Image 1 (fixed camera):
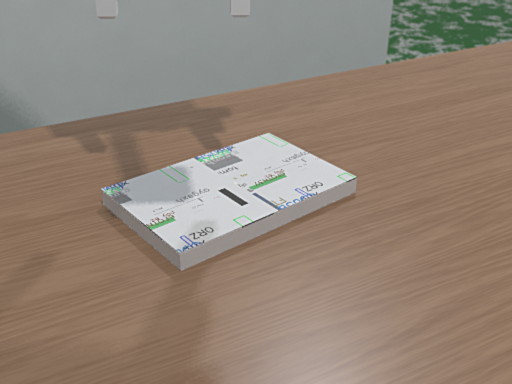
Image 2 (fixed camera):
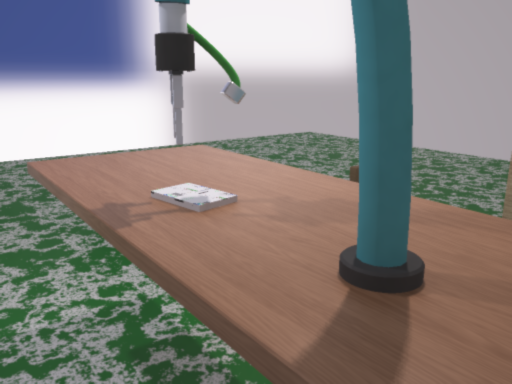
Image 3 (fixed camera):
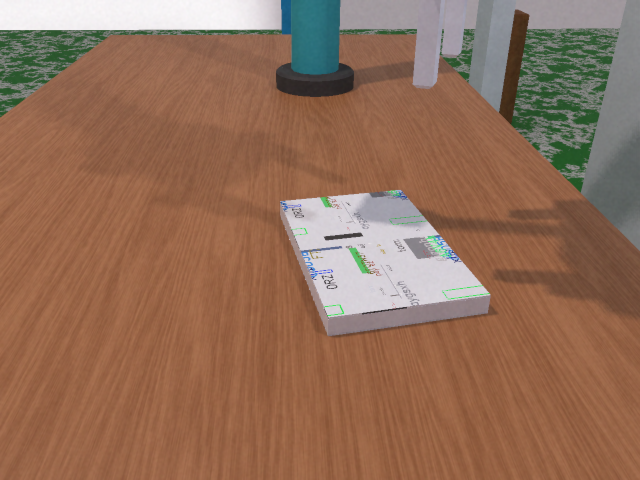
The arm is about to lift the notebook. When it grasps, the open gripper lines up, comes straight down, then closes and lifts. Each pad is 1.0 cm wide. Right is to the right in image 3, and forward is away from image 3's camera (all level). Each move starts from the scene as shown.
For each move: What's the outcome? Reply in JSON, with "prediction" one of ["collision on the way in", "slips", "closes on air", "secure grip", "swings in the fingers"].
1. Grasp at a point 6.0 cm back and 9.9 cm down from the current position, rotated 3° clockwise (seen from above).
{"prediction": "collision on the way in"}
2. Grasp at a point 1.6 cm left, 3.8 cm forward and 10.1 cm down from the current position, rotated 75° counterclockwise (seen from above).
{"prediction": "slips"}
